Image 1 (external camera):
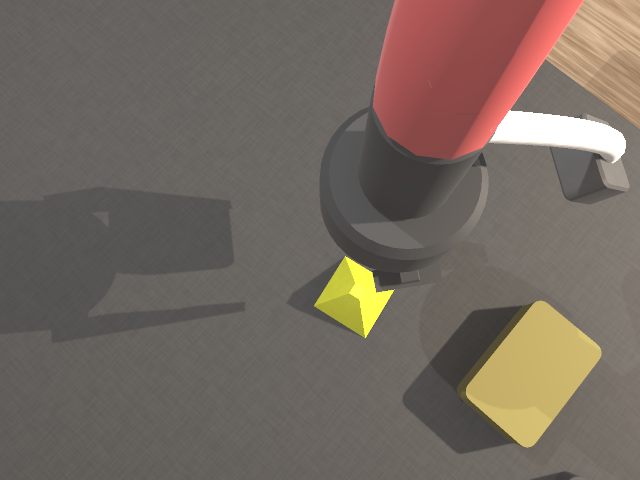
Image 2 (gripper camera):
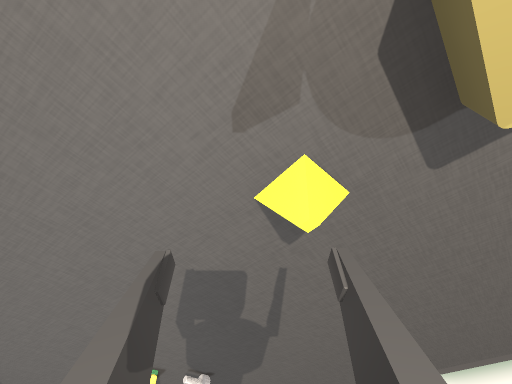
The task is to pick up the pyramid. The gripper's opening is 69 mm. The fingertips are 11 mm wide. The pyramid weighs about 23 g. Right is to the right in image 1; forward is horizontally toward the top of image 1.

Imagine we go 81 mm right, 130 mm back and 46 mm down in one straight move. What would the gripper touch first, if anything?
The bar of soap
